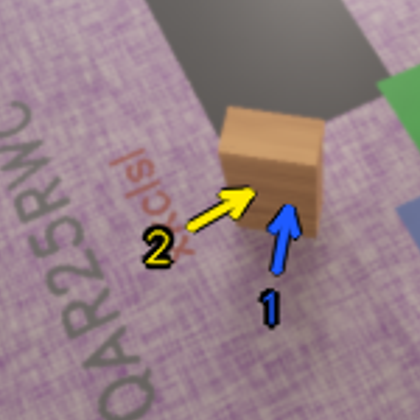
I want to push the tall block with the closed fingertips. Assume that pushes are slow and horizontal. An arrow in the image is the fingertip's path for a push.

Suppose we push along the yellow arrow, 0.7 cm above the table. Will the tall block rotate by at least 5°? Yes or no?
Yes
